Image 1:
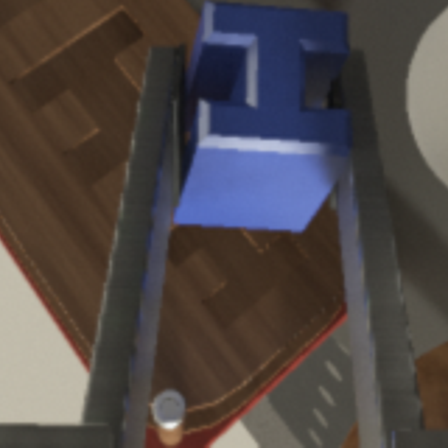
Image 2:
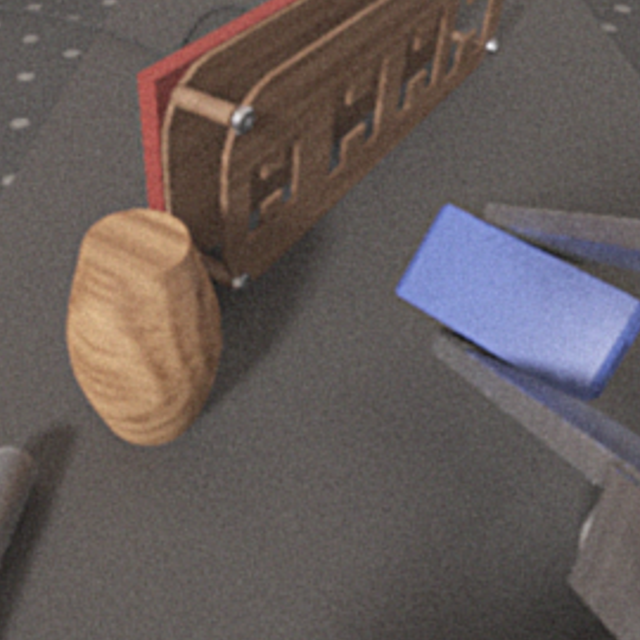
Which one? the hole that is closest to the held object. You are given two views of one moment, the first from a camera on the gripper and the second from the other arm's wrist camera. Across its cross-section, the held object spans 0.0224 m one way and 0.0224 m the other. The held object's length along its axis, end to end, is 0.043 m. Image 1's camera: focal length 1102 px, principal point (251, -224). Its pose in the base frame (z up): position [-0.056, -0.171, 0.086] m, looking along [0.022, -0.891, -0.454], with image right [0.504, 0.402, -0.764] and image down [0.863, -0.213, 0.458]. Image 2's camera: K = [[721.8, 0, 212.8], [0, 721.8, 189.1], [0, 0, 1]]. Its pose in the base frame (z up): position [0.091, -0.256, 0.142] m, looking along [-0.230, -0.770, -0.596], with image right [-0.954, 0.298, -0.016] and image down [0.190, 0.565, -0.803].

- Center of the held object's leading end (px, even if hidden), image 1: (239, 163)
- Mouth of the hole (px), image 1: (231, 248)
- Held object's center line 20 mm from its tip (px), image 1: (255, 125)
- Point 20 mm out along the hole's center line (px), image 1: (234, 213)
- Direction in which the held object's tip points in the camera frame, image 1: [-0.14, 0.59, 0.79]
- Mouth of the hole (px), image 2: (274, 185)
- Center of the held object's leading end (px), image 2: (432, 253)
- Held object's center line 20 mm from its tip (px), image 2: (513, 297)
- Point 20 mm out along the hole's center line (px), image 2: (341, 214)
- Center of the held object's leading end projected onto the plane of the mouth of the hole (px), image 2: (274, 185)
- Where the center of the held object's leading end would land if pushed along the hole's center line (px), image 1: (231, 249)

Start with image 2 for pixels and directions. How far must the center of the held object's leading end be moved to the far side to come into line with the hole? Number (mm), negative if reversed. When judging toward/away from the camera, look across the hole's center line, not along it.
0.1

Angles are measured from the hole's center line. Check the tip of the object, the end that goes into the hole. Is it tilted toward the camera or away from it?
Away from it

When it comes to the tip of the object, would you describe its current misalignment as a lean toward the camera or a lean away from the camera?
Away

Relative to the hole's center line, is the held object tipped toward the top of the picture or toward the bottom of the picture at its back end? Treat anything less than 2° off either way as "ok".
Down

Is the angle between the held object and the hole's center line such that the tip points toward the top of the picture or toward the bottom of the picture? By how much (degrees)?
Up, 5.9°

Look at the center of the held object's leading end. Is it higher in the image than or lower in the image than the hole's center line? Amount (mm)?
Lower, 0.1 mm

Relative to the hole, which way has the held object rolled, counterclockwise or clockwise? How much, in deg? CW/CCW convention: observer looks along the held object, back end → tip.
Clockwise, 40.9°

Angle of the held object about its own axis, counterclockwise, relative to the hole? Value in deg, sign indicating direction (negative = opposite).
-40.9

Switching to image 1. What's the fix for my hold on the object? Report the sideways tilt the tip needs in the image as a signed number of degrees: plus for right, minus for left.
6.2°

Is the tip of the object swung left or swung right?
It's swung left.
